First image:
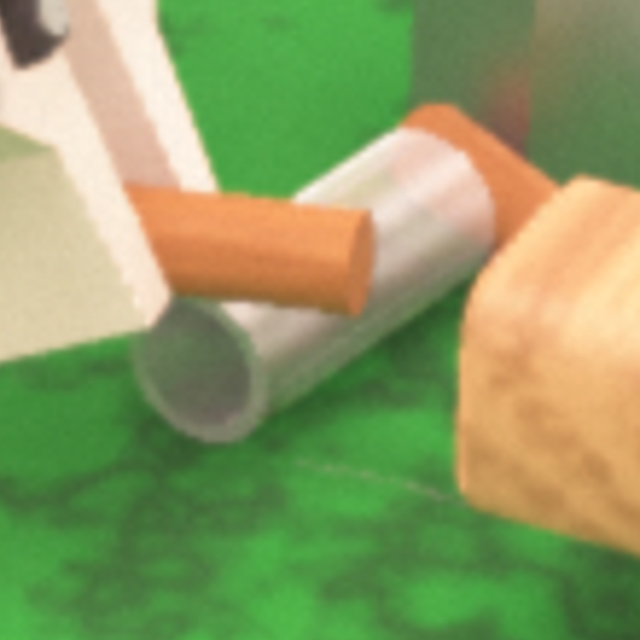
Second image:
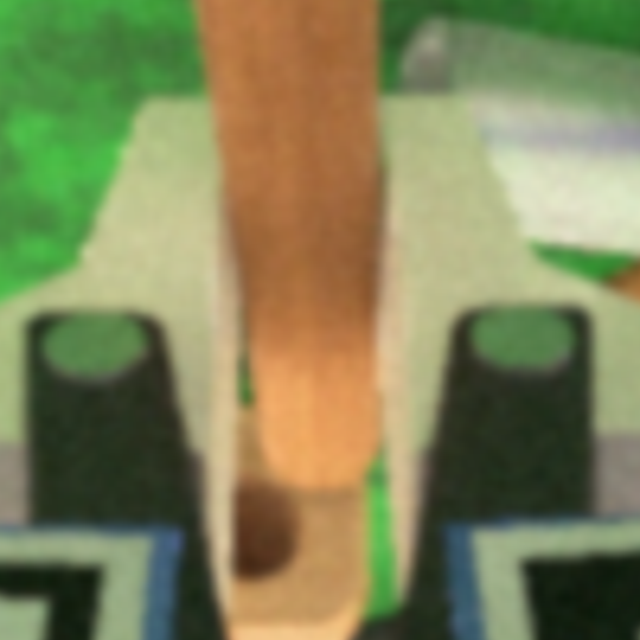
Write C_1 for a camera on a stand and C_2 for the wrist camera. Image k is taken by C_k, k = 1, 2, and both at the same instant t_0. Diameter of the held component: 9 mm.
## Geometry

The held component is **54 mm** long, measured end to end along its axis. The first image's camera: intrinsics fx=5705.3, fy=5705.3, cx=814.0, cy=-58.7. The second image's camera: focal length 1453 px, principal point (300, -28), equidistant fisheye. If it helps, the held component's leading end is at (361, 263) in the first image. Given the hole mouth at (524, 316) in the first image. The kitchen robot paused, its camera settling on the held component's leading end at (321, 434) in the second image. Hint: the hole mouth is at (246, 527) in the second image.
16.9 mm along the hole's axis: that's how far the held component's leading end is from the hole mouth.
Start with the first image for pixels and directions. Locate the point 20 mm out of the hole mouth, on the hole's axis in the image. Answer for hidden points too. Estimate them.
(307, 258)
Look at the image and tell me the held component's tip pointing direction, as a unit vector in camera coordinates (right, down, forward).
[0.98, 0.11, -0.16]
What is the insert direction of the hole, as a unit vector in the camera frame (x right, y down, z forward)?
[0.93, 0.22, -0.30]
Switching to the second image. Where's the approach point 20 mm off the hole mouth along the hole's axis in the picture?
(274, 436)
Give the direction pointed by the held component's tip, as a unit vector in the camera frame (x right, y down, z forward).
[0.05, 0.70, 0.71]
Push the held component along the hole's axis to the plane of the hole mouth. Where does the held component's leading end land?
(293, 510)
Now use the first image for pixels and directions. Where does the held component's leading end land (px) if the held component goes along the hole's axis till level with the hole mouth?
(543, 312)
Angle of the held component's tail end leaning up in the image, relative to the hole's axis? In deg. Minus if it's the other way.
-8
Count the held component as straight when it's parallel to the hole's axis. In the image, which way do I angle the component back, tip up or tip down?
Tip down
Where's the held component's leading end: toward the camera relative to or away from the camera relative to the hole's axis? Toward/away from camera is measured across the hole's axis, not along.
away
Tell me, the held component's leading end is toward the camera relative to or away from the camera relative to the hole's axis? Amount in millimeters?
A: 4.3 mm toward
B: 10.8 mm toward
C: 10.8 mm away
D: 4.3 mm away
D
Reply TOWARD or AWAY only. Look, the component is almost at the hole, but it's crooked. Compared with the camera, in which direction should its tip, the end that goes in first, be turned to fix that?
TOWARD
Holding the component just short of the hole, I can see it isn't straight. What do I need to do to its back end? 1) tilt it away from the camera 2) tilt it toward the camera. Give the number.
1
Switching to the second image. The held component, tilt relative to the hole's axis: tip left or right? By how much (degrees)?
11 degrees right
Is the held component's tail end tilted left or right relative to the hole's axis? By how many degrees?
11 degrees left
